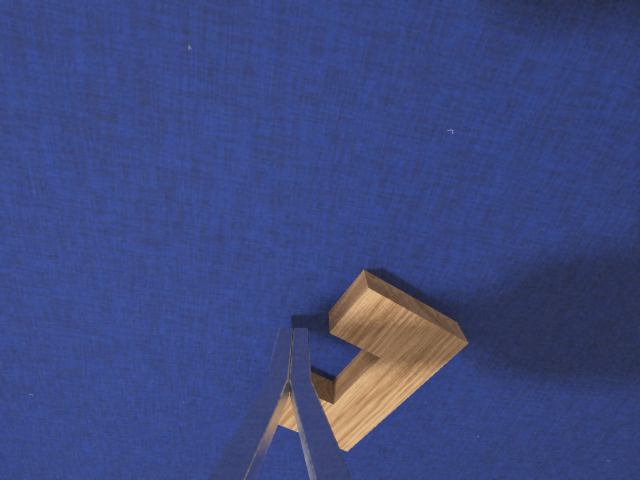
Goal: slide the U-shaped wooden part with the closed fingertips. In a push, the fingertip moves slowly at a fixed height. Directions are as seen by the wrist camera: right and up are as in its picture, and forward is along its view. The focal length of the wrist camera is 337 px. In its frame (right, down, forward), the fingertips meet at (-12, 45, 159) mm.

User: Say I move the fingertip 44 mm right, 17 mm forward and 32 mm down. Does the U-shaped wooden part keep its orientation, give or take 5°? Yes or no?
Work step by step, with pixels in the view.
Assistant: The push goes from (293, 336) to (379, 388).
In the view, it goes mostly right.
The center of mass is at (360, 373).
The push's line passes through the center of mass.
Pushing right, through the center of mass, slides it with almost no turn.
Answer: Yes

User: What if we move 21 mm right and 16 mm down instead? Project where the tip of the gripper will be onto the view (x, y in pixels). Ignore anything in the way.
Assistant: (338, 370)
